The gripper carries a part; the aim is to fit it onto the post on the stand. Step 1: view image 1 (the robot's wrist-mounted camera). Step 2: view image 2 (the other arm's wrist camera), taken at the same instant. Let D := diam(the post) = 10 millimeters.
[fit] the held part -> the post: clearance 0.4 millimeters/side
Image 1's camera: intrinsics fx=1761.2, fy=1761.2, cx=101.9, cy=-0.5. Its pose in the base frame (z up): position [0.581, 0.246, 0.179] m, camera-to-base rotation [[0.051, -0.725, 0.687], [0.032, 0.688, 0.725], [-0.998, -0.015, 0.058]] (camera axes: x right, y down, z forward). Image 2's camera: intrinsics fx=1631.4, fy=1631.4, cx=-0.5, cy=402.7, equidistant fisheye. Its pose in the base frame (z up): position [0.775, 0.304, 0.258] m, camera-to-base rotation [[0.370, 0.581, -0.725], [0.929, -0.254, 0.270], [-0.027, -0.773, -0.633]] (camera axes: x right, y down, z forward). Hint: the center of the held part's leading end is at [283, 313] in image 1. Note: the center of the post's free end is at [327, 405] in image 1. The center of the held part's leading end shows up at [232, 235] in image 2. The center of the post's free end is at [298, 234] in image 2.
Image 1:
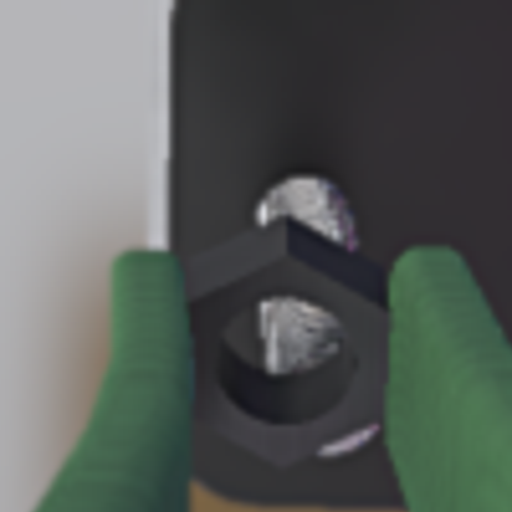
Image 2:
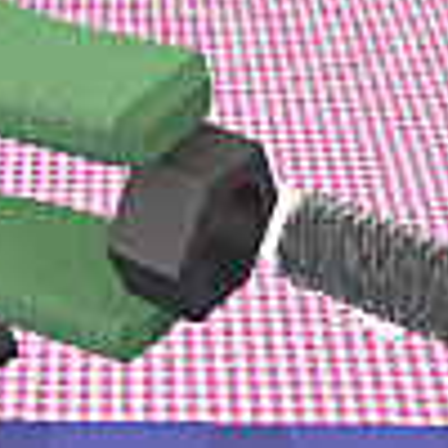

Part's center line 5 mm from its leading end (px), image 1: [284, 342]
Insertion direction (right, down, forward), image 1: [0.06, -0.29, 0.96]
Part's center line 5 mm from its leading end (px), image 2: [188, 217]
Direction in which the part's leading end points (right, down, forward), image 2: [0.78, 0.40, -0.48]
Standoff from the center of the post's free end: 2.1 mm
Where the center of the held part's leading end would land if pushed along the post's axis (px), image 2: [251, 243]
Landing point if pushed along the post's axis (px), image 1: [282, 301]
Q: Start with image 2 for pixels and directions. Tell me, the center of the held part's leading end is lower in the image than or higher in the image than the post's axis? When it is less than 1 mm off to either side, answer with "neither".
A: Lower
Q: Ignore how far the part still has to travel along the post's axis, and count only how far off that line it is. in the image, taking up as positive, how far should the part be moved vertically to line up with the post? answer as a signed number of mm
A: +2.5 mm
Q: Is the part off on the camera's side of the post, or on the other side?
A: the camera's side
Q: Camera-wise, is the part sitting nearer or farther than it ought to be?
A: nearer
